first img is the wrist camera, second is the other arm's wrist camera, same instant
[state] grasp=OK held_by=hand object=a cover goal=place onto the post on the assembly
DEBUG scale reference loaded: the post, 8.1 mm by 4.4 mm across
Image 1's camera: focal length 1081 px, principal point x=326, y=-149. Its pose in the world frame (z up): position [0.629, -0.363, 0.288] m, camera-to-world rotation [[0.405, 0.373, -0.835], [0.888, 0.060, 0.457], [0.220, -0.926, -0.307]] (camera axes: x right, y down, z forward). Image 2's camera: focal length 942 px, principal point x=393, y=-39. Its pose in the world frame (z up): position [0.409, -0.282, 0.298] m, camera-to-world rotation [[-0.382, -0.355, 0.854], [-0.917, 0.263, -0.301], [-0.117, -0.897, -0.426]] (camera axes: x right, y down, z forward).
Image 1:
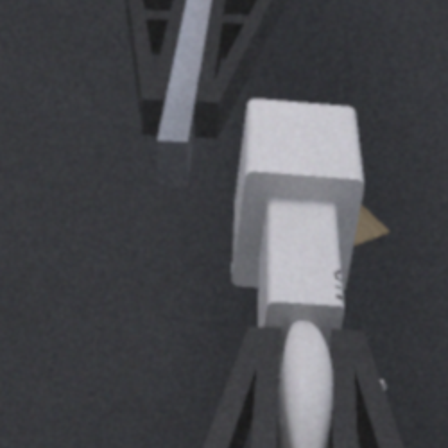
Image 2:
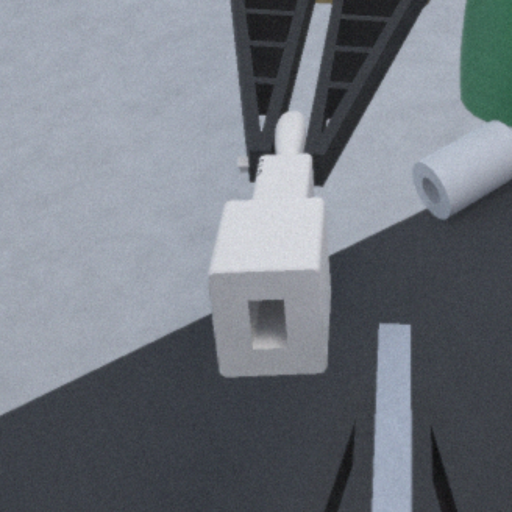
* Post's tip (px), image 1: x=172, y=163
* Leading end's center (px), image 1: x=294, y=156
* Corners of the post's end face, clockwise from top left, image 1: x=157, y=140, x=187, y=141, x=186, y=186, x=157, y=185
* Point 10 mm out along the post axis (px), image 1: x=163, y=210
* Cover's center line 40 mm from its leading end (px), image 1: x=301, y=383
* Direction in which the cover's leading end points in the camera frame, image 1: [-0.05, -0.38, 0.92]
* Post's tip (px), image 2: x=393, y=346
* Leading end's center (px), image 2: x=268, y=324
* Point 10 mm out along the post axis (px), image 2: x=394, y=297
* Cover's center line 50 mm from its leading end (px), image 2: x=294, y=134
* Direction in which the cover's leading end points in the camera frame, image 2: [0.02, 0.37, -0.93]
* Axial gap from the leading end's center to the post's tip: 0.4 mm
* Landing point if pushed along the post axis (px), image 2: x=267, y=326
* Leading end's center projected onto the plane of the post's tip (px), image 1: x=294, y=154
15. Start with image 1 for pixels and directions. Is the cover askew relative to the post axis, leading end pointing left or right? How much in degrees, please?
Left, 2°
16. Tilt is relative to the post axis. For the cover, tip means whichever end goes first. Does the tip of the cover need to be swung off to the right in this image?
Yes.
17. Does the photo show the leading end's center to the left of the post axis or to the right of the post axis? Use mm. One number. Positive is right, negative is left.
17.8
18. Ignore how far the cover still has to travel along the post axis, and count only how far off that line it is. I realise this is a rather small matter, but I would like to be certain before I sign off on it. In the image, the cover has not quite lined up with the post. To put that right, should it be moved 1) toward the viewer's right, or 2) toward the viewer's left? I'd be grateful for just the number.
2
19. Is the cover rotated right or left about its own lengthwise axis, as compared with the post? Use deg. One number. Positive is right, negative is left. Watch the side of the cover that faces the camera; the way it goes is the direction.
4
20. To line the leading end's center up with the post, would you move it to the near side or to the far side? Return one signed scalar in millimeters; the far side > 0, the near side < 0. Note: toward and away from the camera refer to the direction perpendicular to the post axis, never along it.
3.6
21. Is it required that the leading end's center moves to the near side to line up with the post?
No
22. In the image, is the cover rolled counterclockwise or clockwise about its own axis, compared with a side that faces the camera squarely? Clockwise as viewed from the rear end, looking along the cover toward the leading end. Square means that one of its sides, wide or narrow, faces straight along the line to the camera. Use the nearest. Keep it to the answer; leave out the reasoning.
Clockwise
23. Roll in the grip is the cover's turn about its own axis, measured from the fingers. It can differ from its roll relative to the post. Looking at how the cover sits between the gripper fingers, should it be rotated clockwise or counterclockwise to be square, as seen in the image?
Counterclockwise
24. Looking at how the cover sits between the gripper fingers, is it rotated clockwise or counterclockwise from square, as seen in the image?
Clockwise
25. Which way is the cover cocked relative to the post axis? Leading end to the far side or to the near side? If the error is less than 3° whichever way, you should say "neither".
neither
